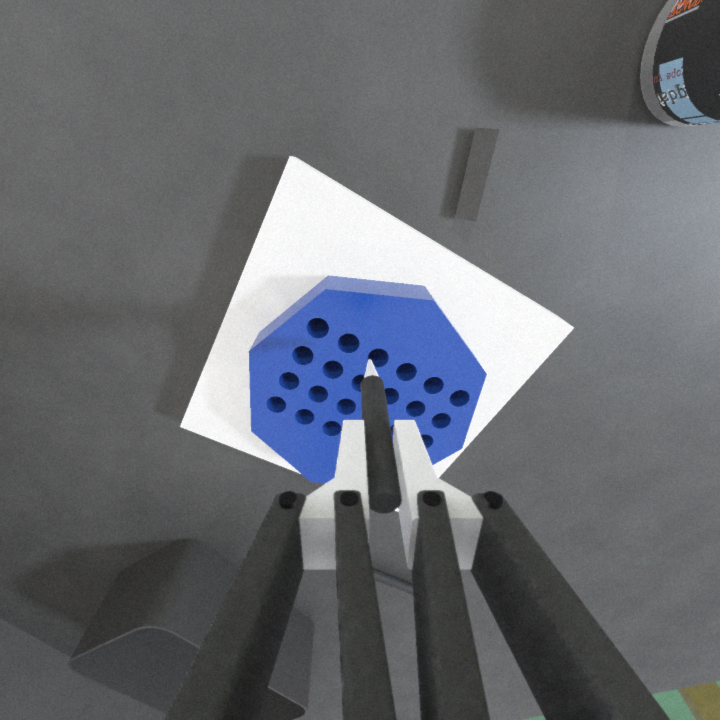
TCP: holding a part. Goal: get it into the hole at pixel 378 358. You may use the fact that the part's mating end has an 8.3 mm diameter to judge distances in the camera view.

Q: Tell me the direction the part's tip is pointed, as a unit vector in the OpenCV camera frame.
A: [0.00, -0.48, 0.88]

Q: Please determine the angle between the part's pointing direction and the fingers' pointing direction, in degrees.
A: 2°

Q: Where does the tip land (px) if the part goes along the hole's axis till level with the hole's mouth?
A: (367, 341)

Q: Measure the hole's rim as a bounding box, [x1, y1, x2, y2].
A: [367, 348, 388, 367]

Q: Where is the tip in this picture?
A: (369, 360)

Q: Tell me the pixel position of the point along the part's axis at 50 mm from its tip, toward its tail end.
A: (375, 421)

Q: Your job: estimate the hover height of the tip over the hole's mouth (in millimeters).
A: 22.4 mm

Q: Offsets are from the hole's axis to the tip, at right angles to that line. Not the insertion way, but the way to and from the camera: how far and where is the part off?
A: 10.8 mm too close to the camera

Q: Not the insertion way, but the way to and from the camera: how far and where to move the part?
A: 10.8 mm farther from the camera
